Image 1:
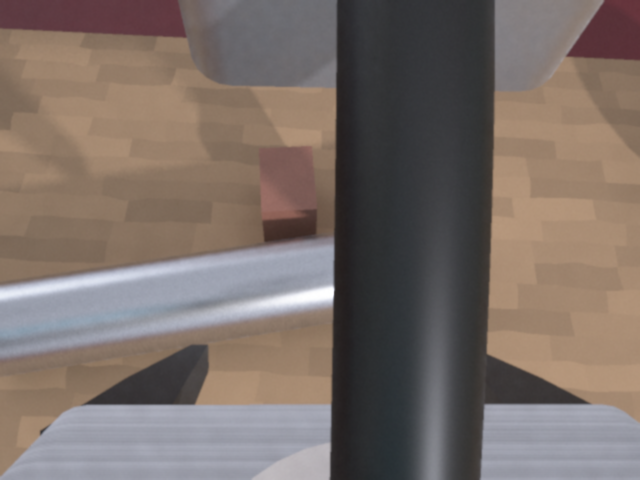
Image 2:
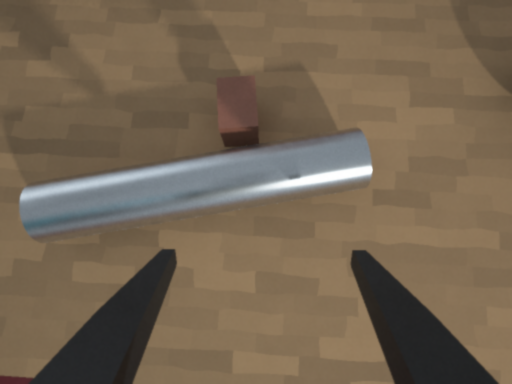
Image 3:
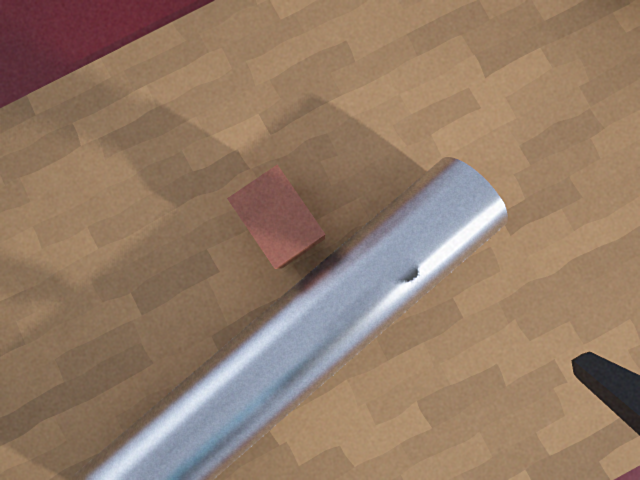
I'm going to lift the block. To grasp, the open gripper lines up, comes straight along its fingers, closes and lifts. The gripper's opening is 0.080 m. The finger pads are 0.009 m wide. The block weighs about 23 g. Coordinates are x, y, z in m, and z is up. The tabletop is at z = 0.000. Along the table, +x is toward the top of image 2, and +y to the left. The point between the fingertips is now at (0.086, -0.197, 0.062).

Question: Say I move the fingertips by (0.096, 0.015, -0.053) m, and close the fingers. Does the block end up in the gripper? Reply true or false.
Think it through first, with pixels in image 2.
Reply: Open fingertips: (180, 112) and (299, 111)
Their height above the table: 0.009 m
Way in: clear.
The fingers overlap it by 0.032 m from their tips.
Width at the pads: 0.024 m
Once gripped, the pads press on it head-on.
Weight: about 23 g
Center of mass: (238, 113)
The pads can hold that.
Answer: true
